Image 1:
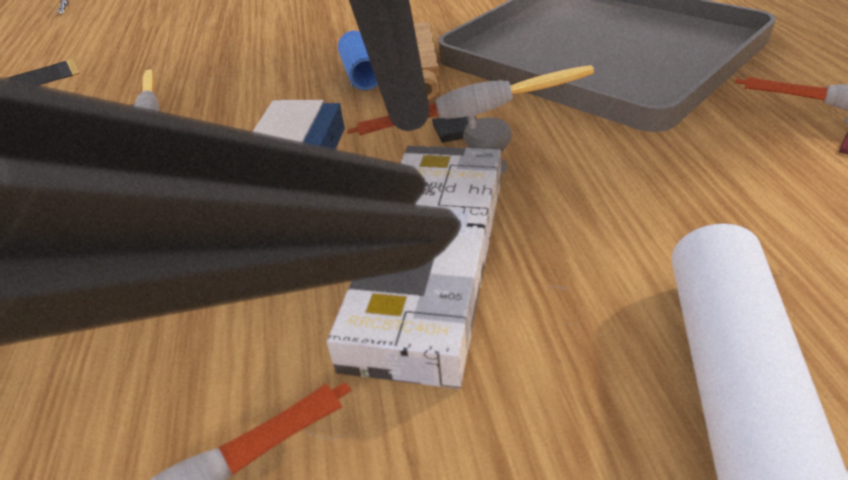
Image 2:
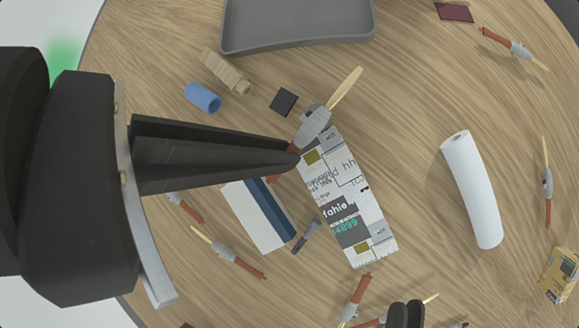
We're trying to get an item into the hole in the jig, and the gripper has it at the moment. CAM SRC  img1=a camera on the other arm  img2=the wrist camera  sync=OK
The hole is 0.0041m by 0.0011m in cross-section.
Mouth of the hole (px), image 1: (332, 138)
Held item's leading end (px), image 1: (347, 131)
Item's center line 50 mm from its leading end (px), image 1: (469, 100)
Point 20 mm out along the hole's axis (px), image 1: (380, 138)
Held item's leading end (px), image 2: (266, 182)
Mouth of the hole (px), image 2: (263, 189)
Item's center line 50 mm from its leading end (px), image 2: (310, 129)
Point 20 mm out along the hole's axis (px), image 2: (284, 175)
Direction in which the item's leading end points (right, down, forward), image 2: [-0.58, 0.69, 0.43]
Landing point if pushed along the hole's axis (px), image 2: (261, 186)
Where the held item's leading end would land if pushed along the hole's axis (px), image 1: (333, 131)

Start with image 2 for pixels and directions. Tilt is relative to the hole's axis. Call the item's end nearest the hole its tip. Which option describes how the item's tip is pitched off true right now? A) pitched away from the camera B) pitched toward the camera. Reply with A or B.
A

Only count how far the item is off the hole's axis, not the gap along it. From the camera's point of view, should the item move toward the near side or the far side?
Toward the far side.

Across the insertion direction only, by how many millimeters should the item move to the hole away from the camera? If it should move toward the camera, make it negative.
+1 mm

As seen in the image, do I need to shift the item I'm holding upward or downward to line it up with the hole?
downward

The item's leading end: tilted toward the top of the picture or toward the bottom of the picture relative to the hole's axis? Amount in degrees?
Down, 13°

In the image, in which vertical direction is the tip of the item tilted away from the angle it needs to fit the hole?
Down

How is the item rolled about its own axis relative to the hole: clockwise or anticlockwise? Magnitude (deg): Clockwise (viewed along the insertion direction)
Hard to tell from this view: probably between 38° clockwise and 4° anticlockwise. A closer look or another angle would help.

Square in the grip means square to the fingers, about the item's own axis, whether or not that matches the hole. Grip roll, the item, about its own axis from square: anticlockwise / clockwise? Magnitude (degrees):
Unclear from this view: somewhere between 13° clockwise and 28° anticlockwise. I'd look again from closer, or from another side.

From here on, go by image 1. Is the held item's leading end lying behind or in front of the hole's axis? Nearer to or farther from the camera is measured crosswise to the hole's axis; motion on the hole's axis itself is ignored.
Behind

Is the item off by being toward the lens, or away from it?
Away from the lens, 2 mm.
